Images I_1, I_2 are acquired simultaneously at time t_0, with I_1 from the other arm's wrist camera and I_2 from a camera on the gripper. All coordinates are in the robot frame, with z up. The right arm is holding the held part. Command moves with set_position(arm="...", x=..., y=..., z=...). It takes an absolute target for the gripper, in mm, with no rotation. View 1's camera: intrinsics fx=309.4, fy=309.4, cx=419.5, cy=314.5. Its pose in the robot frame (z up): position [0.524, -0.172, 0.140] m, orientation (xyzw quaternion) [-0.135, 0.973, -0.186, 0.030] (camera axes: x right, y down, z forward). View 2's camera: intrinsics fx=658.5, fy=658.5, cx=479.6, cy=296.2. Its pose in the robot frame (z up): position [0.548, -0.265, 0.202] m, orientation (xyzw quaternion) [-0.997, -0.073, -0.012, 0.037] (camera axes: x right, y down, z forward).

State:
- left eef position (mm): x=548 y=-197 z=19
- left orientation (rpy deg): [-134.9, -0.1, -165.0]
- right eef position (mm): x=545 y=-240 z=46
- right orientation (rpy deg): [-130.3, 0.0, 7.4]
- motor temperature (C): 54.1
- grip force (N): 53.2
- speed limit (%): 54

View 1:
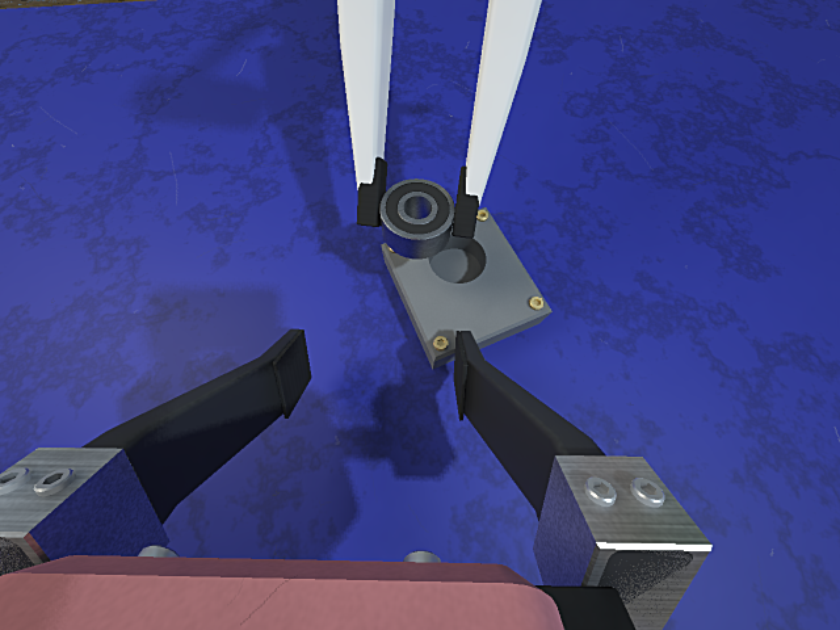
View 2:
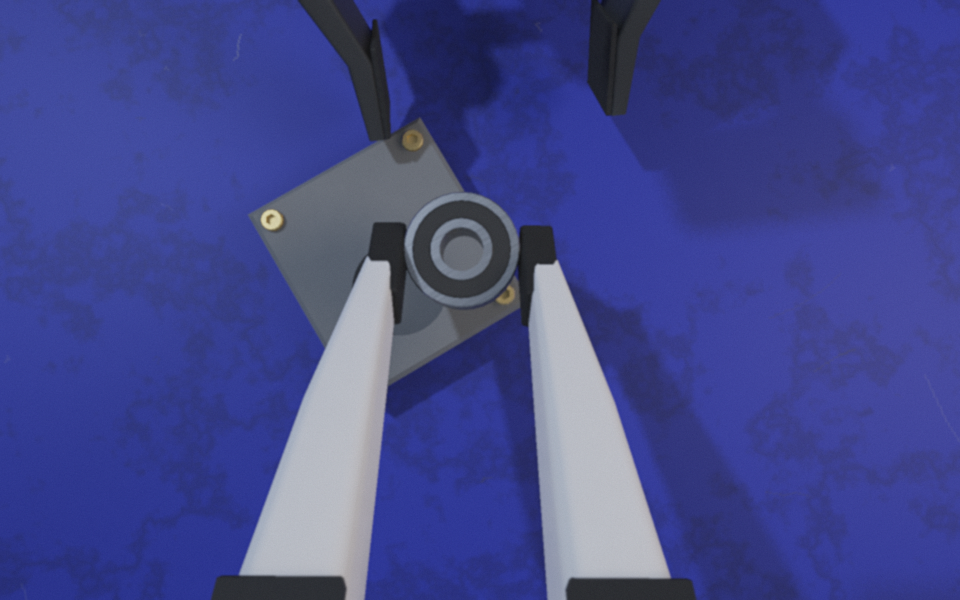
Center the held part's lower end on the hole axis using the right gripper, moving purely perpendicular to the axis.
set_position(arm="right", x=528, y=-248, z=46)
